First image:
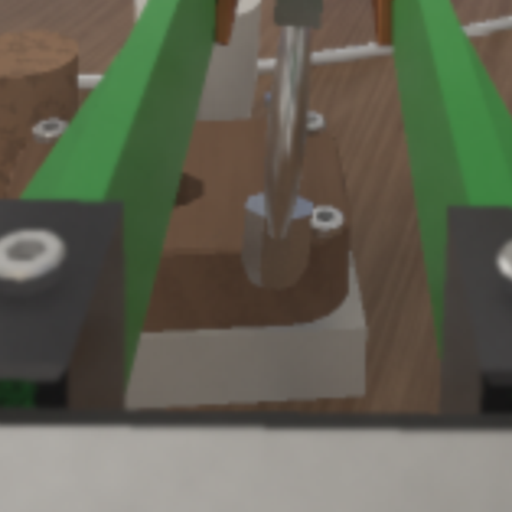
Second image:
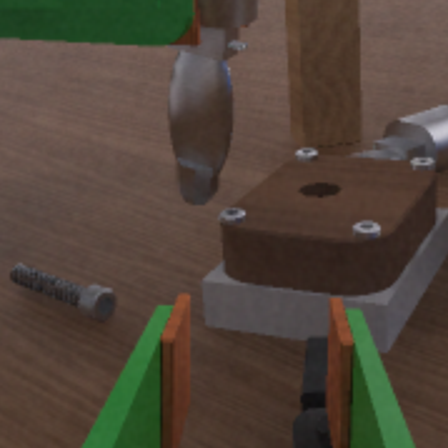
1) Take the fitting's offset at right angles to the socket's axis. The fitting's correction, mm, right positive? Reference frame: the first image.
-17.6 mm
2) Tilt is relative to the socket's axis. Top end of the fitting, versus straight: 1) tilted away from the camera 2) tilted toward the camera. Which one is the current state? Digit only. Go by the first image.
1
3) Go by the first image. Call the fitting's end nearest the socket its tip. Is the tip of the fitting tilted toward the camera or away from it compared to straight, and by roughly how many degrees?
Toward the camera, 10°
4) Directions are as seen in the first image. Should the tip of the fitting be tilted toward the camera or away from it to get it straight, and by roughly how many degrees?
Away from the camera, 10°
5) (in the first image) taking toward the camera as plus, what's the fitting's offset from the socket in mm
+29.7 mm
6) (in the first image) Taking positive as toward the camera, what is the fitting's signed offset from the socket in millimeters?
+29.7 mm
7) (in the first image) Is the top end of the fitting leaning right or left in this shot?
Right.
